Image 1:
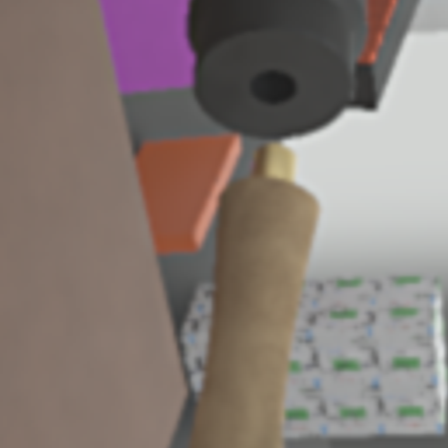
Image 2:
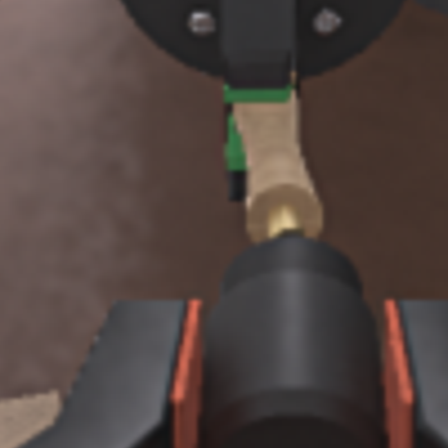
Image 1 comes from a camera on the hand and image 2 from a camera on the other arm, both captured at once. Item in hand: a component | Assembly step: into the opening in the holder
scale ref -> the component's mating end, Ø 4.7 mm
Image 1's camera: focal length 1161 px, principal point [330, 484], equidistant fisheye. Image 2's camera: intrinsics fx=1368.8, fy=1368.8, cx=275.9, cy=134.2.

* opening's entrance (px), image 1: [273, 87]
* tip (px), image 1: [276, 156]
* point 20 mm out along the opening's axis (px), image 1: [267, 225]
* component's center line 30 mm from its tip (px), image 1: [240, 412]
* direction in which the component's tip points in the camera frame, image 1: [0.09, -0.93, 0.35]
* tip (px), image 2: [288, 242]
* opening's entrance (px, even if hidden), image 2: [291, 292]
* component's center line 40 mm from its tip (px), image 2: [267, 118]
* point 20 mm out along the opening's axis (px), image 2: [290, 205]
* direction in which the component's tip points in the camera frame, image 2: [0.08, 0.42, -0.90]
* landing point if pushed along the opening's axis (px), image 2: [288, 289]
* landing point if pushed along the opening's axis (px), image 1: [279, 89]

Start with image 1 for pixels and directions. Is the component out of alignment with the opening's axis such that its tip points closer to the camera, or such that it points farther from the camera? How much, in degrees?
closer, 6°

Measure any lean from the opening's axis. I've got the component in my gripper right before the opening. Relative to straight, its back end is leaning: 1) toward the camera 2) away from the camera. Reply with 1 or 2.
2

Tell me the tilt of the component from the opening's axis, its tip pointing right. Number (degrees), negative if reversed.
5

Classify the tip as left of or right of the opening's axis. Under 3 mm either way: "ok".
ok

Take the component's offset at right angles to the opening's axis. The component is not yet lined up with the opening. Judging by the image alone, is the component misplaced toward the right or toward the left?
Toward the right
